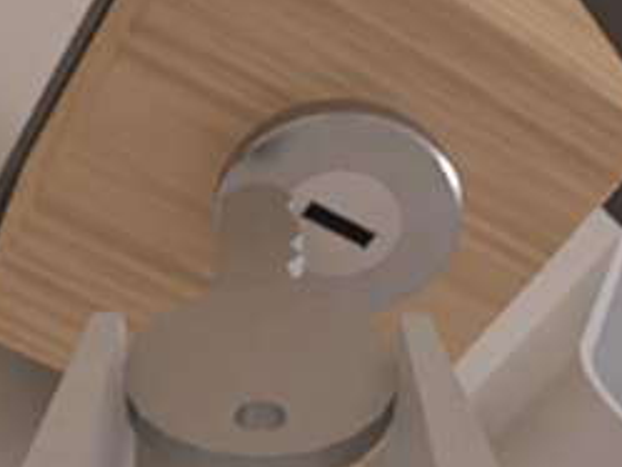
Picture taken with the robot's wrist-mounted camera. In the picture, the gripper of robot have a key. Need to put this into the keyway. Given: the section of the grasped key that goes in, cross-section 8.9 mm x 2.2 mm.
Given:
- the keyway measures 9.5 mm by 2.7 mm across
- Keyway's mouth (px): [338, 224]
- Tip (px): [261, 192]
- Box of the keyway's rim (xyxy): [299, 199, 377, 249]
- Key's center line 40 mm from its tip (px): [260, 428]
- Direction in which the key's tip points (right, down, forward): [-0.02, -0.49, 0.87]
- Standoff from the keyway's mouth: 4 mm
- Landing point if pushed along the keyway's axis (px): [261, 171]
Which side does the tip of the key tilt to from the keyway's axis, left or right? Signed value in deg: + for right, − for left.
0
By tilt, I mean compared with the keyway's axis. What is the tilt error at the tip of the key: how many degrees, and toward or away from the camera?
4° away from the camera
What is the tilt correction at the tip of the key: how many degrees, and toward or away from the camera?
4° toward the camera
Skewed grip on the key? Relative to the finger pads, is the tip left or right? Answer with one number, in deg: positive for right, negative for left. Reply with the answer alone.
0
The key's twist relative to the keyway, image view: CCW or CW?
CCW
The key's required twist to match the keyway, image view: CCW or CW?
CW
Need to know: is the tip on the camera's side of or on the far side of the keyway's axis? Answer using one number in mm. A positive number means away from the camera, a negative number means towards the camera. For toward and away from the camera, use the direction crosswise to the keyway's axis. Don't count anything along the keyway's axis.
-8
